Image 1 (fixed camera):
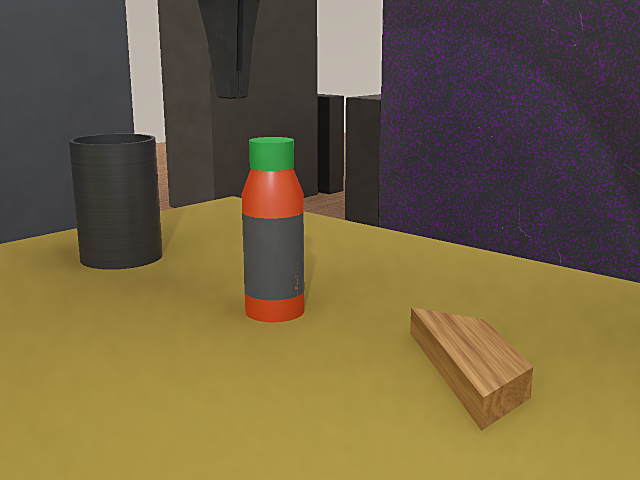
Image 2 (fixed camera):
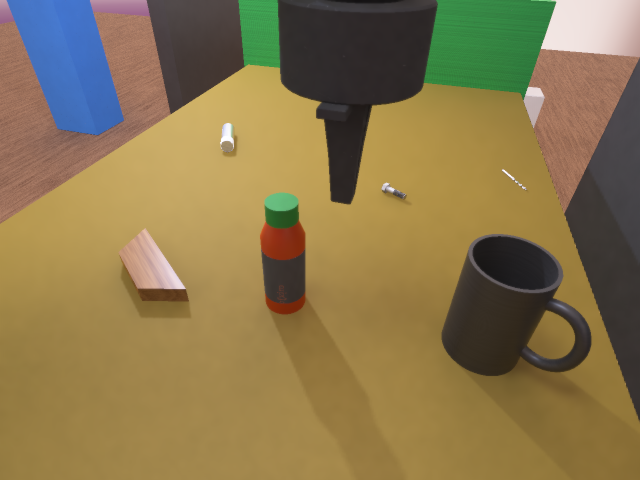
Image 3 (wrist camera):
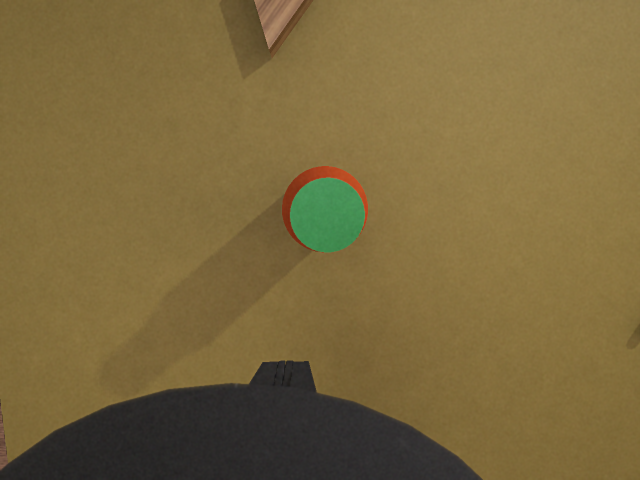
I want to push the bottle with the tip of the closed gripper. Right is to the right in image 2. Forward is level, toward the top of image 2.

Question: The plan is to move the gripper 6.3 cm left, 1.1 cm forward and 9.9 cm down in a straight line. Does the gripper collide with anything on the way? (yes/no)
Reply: yes
